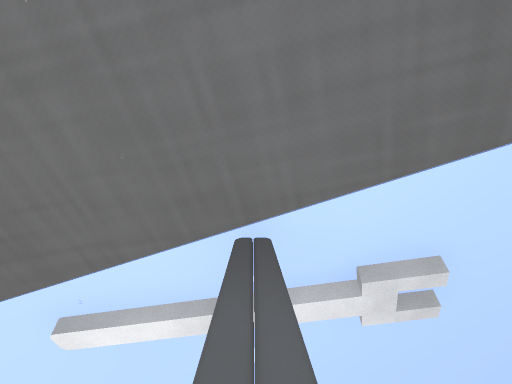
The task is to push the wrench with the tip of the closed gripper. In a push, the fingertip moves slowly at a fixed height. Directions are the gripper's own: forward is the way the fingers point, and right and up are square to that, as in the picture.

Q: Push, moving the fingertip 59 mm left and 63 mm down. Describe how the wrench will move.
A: It slides, and turns counterclockwise by about 10° (seen from above).
